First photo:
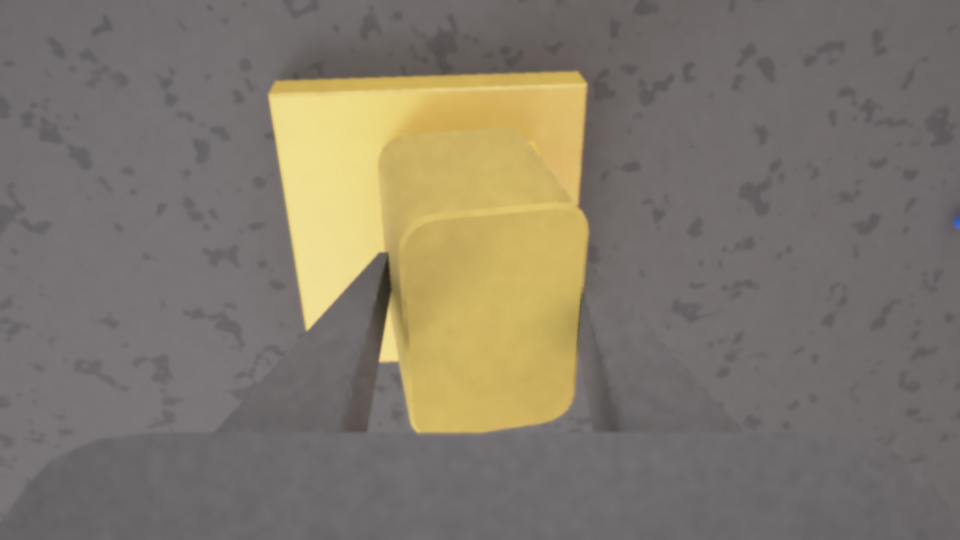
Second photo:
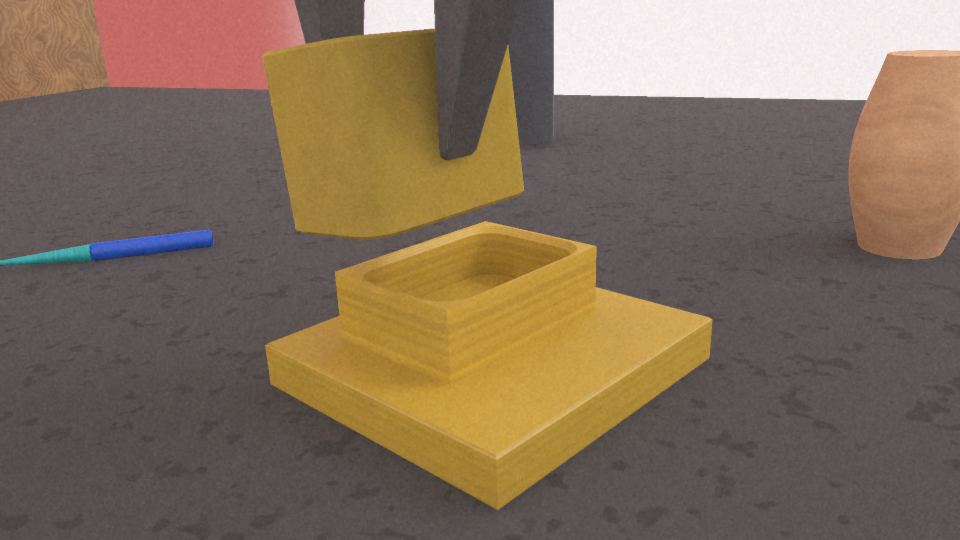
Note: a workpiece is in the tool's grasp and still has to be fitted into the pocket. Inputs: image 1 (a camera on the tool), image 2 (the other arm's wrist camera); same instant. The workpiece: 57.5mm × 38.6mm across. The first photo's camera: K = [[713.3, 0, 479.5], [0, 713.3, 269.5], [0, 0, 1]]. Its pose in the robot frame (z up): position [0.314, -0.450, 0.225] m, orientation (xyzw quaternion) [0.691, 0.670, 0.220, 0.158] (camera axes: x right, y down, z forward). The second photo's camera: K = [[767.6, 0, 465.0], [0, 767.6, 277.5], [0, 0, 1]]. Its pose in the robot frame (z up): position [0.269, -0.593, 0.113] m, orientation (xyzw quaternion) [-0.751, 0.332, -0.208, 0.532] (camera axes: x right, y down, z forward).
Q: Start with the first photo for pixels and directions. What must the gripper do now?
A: Swing the workpiece's back end 6.9° left, pivoting on its leading end. Move the workpiece 1.2 mm right and 24.7 mm farther from the camera. Then slide it straight in.

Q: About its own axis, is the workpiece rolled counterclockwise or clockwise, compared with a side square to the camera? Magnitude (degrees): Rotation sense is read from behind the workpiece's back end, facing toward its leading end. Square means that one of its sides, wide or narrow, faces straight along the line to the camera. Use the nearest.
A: 18.2° clockwise
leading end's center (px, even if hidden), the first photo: [456, 233]
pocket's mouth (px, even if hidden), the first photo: [465, 271]
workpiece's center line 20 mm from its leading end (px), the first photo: [471, 271]
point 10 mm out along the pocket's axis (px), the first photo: [468, 288]
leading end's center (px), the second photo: [413, 211]
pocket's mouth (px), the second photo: [469, 258]
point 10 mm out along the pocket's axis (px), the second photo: [467, 227]
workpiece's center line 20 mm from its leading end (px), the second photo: [402, 137]
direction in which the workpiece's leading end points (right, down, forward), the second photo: [0.13, 0.95, 0.27]
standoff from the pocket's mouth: 21.0 mm
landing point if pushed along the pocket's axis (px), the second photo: [418, 283]
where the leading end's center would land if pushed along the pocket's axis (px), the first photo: [451, 199]
